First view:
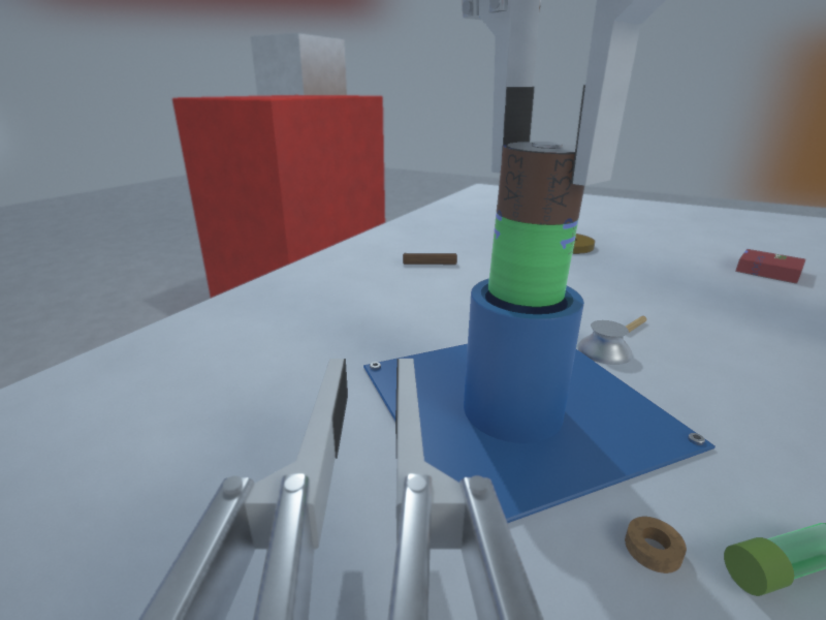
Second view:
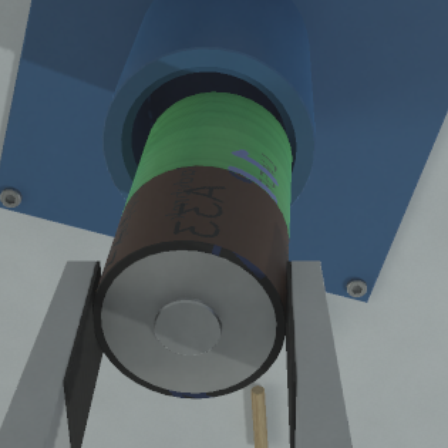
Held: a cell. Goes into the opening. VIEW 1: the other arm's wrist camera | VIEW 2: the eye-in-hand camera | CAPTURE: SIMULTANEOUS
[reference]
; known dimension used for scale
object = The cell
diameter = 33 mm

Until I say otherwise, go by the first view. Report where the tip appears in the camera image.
(525, 290)

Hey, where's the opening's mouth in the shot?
(526, 294)

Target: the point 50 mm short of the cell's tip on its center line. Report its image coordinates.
(542, 175)

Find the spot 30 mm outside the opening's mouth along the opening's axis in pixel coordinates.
(534, 227)

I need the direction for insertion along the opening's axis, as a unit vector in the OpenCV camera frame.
[0.00, 0.91, 0.42]

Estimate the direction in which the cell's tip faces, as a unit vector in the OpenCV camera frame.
[-0.02, 0.90, 0.44]

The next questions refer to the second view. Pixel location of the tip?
(218, 158)

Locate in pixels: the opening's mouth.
(208, 148)

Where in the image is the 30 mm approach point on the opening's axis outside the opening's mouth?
(198, 216)

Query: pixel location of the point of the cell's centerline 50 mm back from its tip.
(195, 287)

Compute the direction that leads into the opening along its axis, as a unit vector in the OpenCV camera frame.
[0.02, -0.45, 0.89]

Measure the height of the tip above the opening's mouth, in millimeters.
0.5 mm

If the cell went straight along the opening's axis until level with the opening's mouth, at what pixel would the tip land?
(218, 157)

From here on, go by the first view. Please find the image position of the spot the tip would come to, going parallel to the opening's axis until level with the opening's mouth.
(525, 291)

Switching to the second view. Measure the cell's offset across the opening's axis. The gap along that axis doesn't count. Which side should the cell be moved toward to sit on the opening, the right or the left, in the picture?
left

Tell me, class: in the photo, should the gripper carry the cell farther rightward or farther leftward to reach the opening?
It should carry it farther leftward.

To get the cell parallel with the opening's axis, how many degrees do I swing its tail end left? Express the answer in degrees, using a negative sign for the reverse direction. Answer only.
-1

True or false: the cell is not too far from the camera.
False

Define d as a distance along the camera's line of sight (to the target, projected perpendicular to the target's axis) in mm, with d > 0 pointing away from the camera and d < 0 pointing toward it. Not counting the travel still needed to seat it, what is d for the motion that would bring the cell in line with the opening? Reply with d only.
-1.9
